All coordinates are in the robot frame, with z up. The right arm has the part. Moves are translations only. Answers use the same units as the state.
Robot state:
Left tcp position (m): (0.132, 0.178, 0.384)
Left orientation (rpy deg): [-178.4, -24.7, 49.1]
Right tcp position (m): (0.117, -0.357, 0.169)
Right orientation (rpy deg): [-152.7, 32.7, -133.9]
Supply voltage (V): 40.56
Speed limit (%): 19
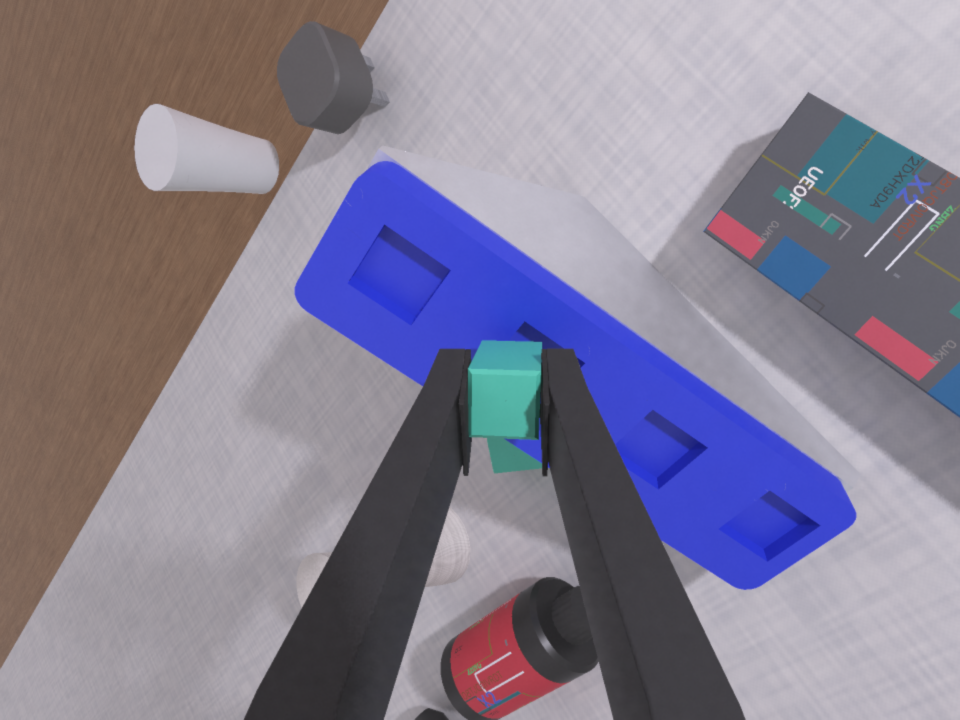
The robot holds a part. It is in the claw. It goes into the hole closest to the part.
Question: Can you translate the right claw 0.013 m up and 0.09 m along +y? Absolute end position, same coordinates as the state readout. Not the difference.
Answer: (0.117, -0.267, 0.182)

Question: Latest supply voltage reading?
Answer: 40.56 V
